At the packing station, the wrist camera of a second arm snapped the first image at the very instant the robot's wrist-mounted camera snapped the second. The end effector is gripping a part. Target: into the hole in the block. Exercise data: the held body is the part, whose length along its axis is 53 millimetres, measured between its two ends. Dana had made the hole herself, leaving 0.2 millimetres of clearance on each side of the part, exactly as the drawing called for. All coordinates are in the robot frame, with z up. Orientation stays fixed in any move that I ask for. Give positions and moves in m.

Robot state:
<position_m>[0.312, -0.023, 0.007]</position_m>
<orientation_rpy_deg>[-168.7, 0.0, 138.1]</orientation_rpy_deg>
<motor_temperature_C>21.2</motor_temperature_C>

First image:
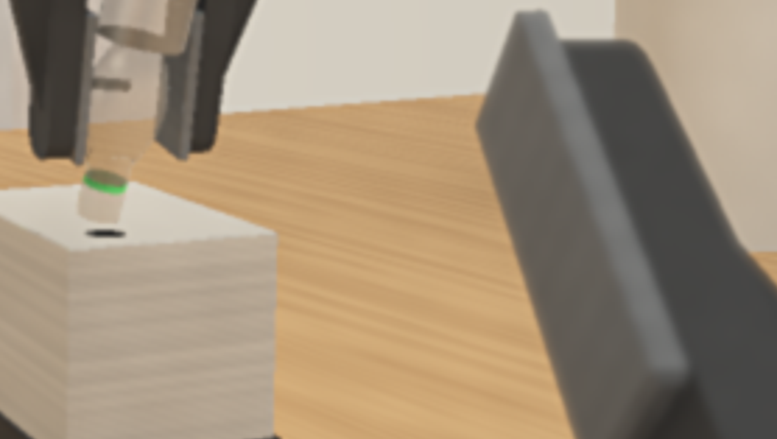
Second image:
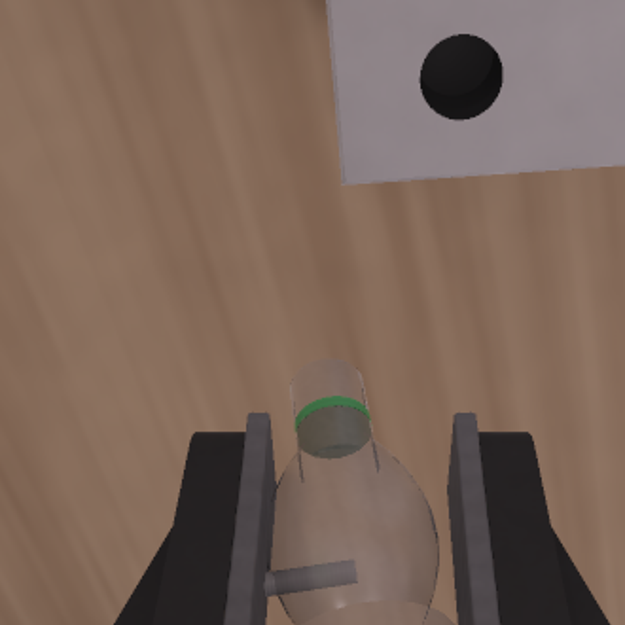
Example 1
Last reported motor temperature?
21.2 C
